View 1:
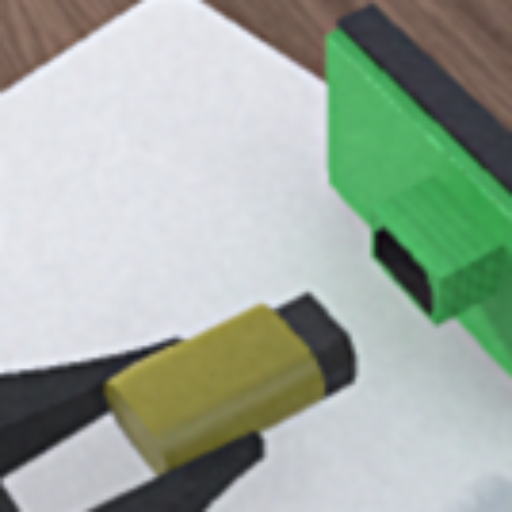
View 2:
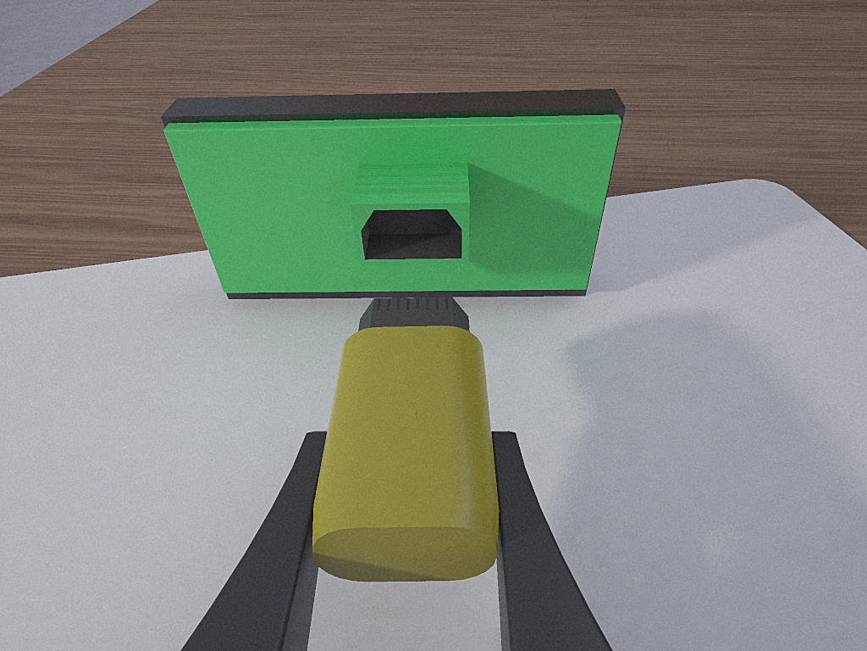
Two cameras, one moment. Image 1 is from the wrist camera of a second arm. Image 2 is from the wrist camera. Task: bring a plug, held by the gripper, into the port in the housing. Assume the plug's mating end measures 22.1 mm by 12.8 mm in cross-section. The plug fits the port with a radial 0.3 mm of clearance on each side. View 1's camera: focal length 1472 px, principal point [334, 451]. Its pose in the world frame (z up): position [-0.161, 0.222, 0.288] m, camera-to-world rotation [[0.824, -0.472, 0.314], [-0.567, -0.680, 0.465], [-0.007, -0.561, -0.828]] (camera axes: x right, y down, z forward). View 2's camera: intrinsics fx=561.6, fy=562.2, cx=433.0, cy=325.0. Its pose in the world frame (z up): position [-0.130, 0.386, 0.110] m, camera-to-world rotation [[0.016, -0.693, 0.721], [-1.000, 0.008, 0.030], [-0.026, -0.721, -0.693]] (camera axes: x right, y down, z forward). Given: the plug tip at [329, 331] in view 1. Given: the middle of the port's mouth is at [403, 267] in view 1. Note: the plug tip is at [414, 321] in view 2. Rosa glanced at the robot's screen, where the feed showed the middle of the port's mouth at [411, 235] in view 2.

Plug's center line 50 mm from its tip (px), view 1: [135, 431]
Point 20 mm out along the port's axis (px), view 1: [330, 307]
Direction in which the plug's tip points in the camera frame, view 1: [0.81, -0.45, 0.37]
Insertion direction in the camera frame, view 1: [0.82, -0.47, 0.31]
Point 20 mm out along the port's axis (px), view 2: [407, 293]
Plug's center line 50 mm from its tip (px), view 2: [404, 555]
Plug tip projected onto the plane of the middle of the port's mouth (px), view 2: [418, 258]
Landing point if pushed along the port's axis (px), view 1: [405, 290]
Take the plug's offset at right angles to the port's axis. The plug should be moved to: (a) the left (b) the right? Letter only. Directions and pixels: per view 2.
a
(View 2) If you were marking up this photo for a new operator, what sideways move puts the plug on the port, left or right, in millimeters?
Left, 2 mm
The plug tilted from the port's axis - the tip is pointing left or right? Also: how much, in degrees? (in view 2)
Left, 1 degree
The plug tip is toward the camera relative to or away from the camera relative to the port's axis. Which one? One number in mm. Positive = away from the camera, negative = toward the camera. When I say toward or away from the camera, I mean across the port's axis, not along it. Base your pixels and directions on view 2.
6
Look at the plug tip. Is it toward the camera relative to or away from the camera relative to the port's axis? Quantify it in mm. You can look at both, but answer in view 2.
Away, 6 mm
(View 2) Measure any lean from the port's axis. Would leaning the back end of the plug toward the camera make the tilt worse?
Yes
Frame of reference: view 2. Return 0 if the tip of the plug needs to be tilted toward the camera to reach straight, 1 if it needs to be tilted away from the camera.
0
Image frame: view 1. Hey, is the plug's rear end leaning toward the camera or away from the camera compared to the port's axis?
Toward
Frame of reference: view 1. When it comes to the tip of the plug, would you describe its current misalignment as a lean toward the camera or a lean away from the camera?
Away
